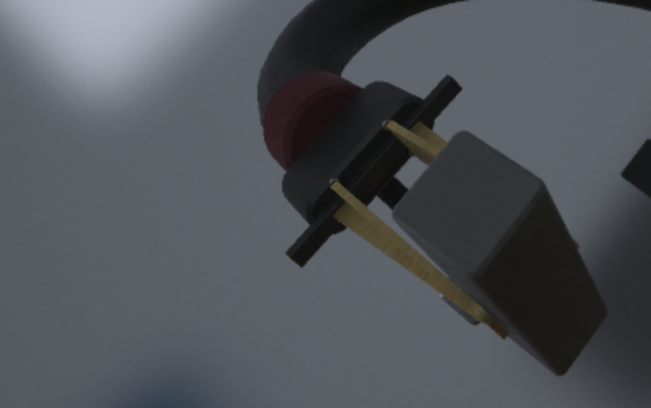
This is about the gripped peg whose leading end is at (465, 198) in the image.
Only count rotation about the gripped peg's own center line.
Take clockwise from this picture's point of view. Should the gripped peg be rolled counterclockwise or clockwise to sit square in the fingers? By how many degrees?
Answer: clockwise, 3 deg
